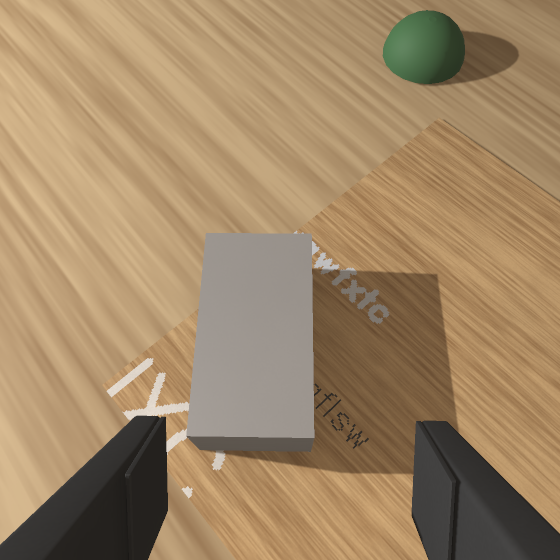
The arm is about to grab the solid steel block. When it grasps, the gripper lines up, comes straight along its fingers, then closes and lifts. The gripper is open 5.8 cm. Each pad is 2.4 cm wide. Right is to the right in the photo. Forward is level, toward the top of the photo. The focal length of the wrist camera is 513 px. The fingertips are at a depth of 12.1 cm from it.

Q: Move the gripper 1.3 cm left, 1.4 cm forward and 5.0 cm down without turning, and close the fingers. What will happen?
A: The fingers miss it, and close on air.
